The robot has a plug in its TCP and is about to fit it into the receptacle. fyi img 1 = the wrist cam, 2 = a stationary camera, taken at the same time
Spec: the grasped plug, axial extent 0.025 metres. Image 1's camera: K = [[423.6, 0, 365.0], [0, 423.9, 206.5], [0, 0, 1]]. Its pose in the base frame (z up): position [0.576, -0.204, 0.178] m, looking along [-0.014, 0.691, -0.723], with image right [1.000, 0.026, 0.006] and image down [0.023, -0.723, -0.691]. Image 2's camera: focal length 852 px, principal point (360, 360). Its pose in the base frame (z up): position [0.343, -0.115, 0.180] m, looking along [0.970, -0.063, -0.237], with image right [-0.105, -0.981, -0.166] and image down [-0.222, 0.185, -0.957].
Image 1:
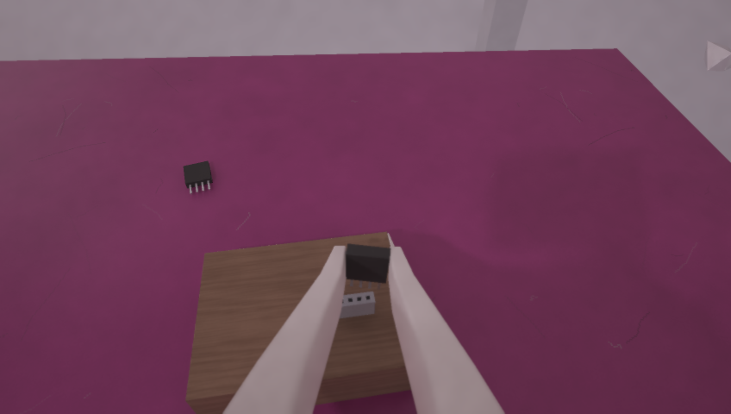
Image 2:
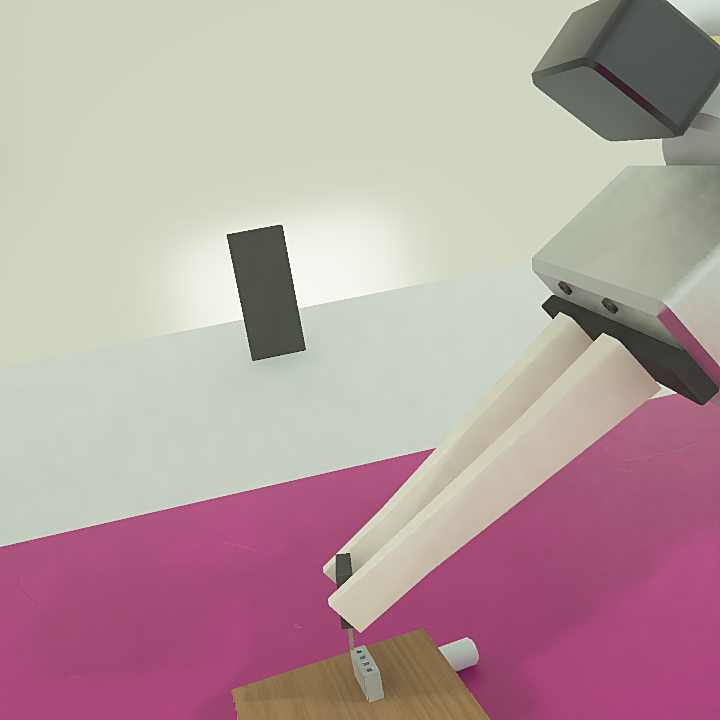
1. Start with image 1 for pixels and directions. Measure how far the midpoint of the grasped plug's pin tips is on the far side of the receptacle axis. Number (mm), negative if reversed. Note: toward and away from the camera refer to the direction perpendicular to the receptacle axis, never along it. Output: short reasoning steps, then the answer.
Image 1: leading end at (365, 286), receptacle at (354, 299)
Image 2: leading end at (351, 640), receptacle at (364, 660)
Let g be the gap along the axis, d the offset away from image 1's camera, and s the offset to the right in image 1
s ≈ 4.0 mm
In image 1 it looks 4.6 mm out along the axis: 0.52 g + 0.85 d - 0.02 s = 4.6
In image 2 it looks 6.2 mm out along the axis: 0.84 g - 0.02 d + 0.54 s = 6.2
Solving: g = 4.9 mm, d = 2.5 mm
Answer: 2.5
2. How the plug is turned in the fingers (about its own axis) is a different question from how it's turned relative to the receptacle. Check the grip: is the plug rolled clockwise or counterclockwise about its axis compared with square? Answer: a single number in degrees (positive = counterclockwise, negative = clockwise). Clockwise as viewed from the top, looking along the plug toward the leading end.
-5
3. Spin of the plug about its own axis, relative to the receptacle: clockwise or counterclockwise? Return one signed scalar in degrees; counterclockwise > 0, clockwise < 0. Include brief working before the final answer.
Across its leading end, its midline runs from (350, 285) to (380, 288)
Matched to the receptacle, that would run from (350, 288) to (379, 285)
So it's rolled about 14° clockwise
Answer: -14
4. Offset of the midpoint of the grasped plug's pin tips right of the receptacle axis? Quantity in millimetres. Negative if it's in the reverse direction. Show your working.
Leading end at (365, 286), receptacle at (354, 299)
Gap along the axis ≈ 4.9 mm
Pushed straight in, it lands at (365, 293)
Its miss has a component of 10.2 px right
Scale that way ≈ 2.55 px/mm
Offset = 10.2 / 2.55 = 4.0 mm
Answer: 4.0
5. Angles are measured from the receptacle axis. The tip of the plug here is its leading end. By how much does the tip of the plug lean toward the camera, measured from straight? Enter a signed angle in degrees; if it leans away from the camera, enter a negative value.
-4°
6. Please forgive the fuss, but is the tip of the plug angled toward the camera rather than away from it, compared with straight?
No
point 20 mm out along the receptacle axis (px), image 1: (354, 269)
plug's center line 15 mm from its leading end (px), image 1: (367, 266)
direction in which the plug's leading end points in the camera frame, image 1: [-0.05, 0.64, 0.77]
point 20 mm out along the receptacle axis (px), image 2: (353, 600)
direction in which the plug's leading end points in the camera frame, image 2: [0.10, 0.98, 0.19]
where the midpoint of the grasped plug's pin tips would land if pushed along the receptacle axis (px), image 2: (354, 654)
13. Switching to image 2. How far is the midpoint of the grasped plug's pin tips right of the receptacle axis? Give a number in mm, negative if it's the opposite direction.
-2.6
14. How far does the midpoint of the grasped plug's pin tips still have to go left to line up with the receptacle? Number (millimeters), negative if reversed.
-2.6
